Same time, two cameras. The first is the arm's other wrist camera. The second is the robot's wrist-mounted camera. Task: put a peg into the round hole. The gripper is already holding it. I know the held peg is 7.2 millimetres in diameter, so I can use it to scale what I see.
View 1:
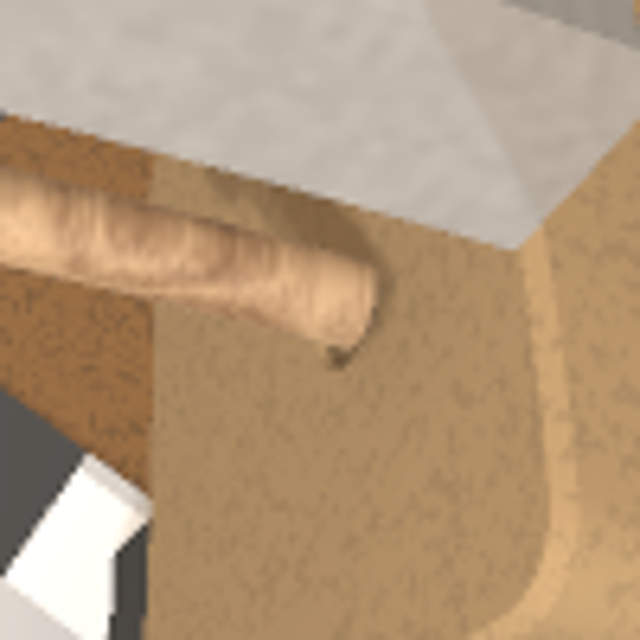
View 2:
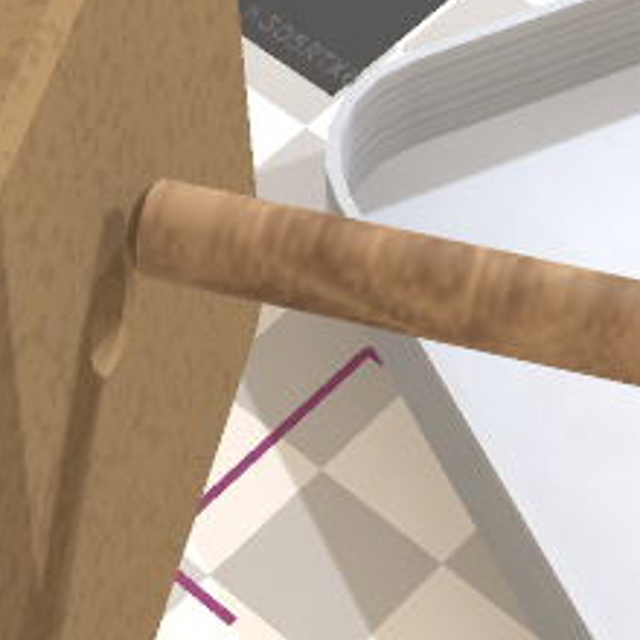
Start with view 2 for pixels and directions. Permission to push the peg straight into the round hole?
Not yet. Move the peg 7 mm toward the bottom of the picture and 3 mm further from the camera. Then push it straight in.

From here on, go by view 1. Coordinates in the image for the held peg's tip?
[365, 307]

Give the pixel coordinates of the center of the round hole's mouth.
[343, 313]

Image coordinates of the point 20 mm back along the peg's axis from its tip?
[141, 249]

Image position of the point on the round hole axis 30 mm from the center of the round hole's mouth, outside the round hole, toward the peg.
[16, 242]

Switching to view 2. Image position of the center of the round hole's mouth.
[114, 312]

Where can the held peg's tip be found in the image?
[139, 224]

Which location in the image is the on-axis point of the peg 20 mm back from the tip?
[409, 283]

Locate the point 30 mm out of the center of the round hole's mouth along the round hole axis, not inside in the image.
[513, 390]

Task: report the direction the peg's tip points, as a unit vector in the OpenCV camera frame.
[-0.97, -0.23, 0.13]

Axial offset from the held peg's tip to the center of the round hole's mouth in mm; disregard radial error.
2 mm

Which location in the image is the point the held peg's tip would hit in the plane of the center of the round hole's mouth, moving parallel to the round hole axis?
[116, 220]

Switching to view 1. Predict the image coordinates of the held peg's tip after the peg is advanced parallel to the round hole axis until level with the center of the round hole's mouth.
[383, 311]
